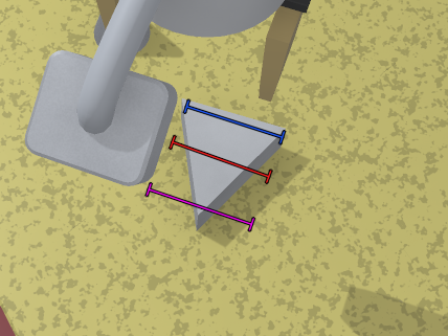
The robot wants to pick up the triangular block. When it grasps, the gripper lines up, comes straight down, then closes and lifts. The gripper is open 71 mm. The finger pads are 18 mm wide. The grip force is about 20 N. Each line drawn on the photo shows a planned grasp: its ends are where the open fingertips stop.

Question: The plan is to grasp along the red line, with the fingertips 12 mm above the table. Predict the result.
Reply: It's held firmly, and lifts cleanly.
